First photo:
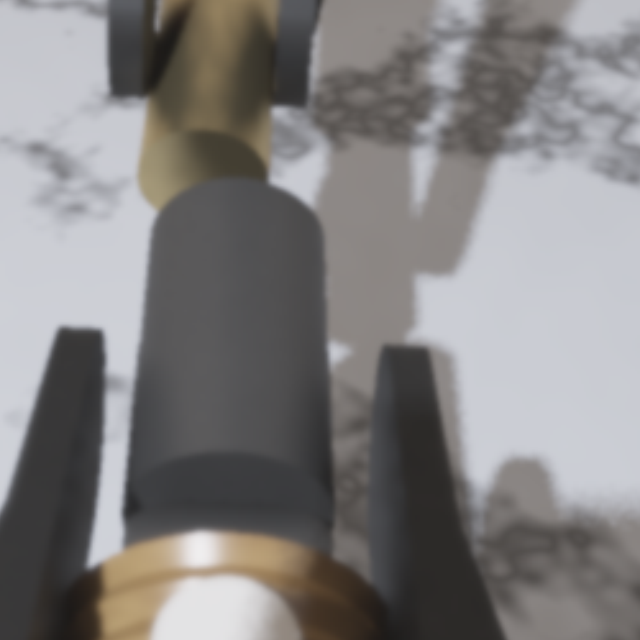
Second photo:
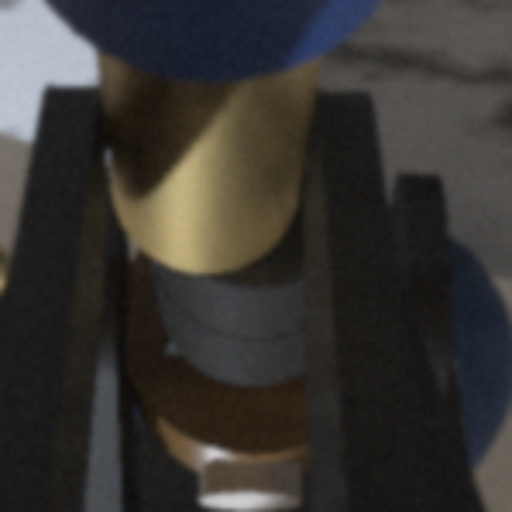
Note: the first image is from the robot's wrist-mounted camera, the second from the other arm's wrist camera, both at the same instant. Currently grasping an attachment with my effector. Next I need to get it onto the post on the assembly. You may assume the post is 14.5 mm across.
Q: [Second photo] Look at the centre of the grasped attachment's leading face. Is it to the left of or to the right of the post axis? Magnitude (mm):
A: right, 4 mm
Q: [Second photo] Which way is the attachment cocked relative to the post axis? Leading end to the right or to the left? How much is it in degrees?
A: left, 1 deg
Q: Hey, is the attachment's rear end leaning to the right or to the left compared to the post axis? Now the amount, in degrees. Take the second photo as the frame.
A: right, 1 deg
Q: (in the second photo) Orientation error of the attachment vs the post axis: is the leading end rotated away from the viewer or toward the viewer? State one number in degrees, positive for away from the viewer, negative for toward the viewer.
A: 1
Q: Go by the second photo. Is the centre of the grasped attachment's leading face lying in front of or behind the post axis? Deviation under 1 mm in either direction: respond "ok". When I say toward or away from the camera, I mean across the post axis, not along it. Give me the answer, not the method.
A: behind
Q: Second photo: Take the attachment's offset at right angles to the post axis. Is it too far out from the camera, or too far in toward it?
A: Too far out from the camera, 3 mm.
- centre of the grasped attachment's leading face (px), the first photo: (237, 241)
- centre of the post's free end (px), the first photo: (203, 179)
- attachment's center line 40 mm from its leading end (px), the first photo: (226, 572)
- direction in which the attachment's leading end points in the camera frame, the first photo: [0.01, -0.65, 0.76]
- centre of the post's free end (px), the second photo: (206, 180)
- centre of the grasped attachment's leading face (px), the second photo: (256, 174)
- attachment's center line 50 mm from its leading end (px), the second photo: (252, 326)
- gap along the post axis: 6 mm
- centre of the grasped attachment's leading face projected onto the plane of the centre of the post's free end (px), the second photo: (259, 150)
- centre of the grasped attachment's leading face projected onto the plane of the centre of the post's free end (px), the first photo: (239, 198)
